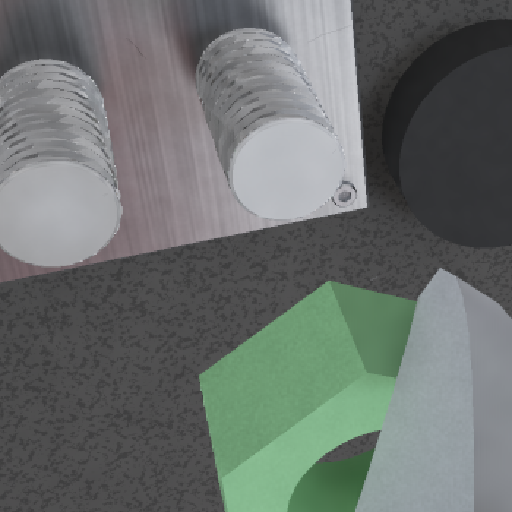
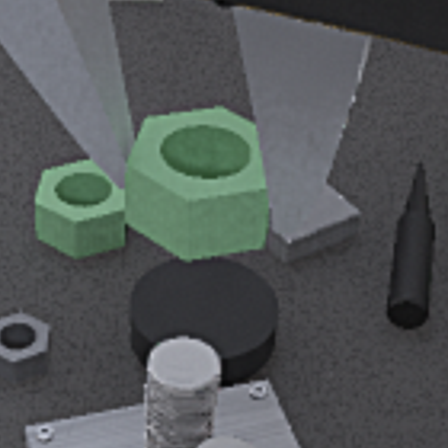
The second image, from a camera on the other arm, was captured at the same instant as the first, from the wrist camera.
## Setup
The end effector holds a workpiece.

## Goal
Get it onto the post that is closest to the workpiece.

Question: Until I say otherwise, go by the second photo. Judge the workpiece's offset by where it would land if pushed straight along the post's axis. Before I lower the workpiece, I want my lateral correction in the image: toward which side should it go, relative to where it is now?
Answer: The left.
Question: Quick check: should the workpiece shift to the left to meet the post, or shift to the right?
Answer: It should shift to the left.
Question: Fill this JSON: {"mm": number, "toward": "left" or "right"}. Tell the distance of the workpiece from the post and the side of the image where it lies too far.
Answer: {"mm": 2.0, "toward": "right"}
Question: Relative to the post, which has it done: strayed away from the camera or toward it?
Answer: toward
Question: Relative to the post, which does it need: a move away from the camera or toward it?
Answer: away
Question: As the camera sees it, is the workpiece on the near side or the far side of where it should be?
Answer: the near side
